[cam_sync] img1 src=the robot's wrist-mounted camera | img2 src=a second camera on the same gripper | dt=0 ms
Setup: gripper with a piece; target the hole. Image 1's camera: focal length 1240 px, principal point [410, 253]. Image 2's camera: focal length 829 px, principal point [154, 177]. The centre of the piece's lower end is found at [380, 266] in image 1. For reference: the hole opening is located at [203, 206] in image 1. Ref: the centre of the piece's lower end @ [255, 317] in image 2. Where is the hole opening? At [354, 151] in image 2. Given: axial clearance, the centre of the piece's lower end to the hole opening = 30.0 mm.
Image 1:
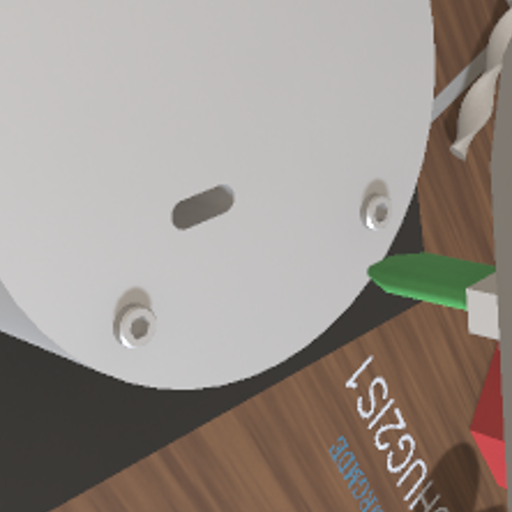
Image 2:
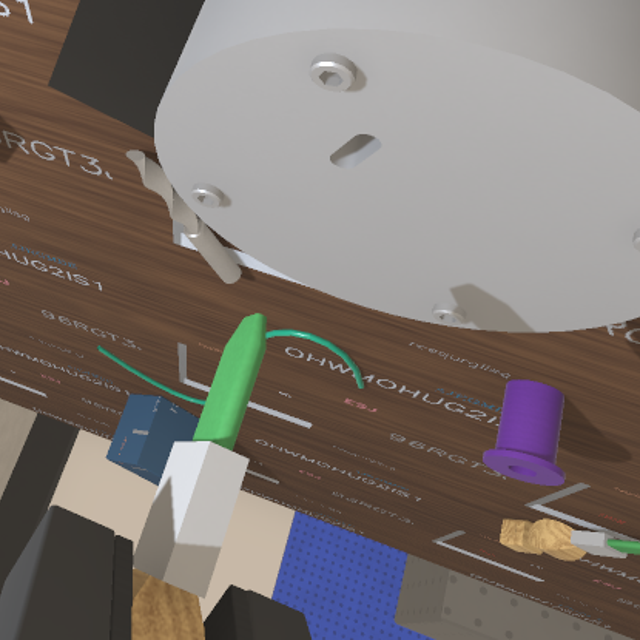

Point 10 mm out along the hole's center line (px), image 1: [248, 217]
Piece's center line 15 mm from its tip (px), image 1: [470, 285]
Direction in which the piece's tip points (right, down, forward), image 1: [-0.78, -0.16, 0.61]
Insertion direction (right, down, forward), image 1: [-0.74, -0.18, 0.64]
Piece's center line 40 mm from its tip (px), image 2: [156, 608]
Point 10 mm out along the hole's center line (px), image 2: [338, 205]
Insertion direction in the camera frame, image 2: [0.35, -0.83, 0.44]
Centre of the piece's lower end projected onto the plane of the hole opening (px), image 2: [310, 149]
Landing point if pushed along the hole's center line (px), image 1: [235, 229]
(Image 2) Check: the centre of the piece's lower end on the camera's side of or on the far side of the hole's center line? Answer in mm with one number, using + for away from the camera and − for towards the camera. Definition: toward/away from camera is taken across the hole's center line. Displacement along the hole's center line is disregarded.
3.0
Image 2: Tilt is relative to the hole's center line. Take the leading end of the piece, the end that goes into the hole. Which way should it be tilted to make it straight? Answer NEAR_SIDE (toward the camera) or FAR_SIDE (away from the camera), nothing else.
FAR_SIDE
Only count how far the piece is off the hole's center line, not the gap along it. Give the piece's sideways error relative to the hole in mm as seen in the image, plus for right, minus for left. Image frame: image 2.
-6.7 mm
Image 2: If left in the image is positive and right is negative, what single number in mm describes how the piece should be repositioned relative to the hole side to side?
-6.7 mm
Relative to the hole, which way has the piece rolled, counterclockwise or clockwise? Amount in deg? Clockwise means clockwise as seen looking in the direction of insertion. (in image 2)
Clockwise, 3 degrees
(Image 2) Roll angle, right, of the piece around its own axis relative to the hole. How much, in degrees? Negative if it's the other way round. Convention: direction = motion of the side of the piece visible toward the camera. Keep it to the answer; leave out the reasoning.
3
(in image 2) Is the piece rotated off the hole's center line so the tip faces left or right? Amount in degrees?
Right, 1 degree
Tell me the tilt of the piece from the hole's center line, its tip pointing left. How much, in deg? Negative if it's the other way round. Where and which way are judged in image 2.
-1
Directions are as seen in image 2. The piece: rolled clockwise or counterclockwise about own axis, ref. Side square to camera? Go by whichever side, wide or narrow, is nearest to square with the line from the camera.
Clockwise
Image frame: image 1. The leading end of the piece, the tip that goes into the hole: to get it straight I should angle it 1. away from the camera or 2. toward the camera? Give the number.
1
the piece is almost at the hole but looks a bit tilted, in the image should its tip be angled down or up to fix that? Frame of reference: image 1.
its tip should be angled up.
